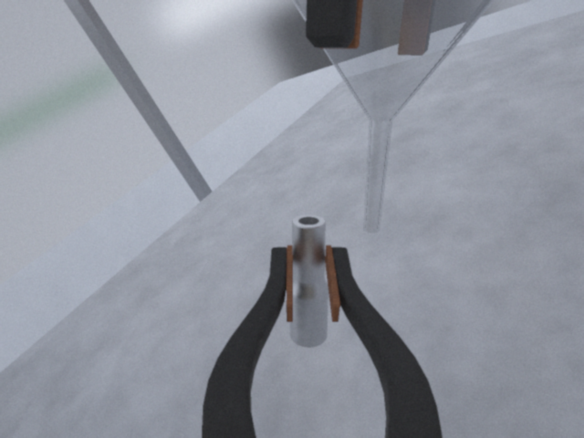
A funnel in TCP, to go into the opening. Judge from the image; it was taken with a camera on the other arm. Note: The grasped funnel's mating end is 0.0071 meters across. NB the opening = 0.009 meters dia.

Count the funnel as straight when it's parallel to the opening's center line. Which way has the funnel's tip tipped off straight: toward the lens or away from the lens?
Toward the lens, by 2.3°.
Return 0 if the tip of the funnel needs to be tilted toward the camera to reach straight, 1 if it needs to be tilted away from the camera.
1
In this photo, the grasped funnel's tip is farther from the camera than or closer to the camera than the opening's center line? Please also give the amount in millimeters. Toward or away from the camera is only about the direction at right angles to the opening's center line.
23 mm closer
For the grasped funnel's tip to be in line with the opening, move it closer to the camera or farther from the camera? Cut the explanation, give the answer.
Farther
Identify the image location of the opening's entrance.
[308, 220]
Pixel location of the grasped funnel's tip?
[371, 229]
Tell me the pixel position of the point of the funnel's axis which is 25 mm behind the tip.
[377, 158]
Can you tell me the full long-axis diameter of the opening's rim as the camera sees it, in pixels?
21
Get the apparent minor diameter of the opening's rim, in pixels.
8
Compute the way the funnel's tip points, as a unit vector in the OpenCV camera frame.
[0.00, 0.93, 0.36]
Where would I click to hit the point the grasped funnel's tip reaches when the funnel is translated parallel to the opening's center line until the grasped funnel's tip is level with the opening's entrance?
[369, 248]
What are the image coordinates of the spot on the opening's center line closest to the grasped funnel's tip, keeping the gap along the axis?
[308, 204]
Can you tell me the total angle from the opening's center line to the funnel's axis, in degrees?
2.4
